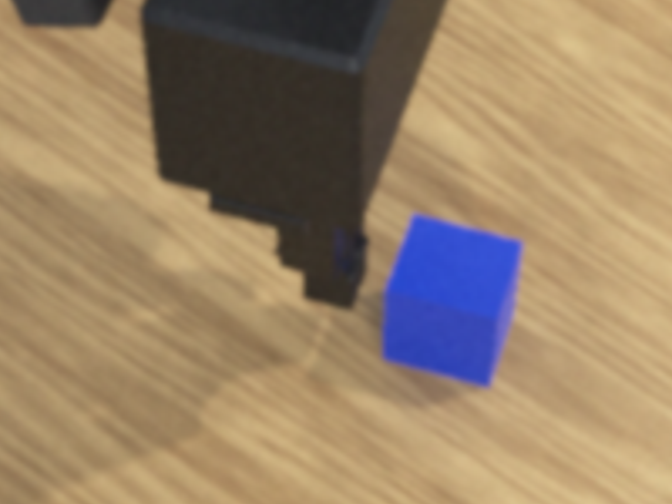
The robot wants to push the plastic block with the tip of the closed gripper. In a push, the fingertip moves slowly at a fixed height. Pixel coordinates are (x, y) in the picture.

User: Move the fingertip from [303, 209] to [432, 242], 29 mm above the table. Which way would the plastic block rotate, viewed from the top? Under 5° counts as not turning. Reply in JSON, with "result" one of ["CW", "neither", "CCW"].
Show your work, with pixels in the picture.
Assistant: In the picture, it goes mostly right.
The center of mass is at [451, 301]. Projected to the push's height, it's at [453, 281].
The push's line passes above the center of mass.
Pushing right, above the center of mass, turns it clockwise.
Answer: {"result": "CW"}
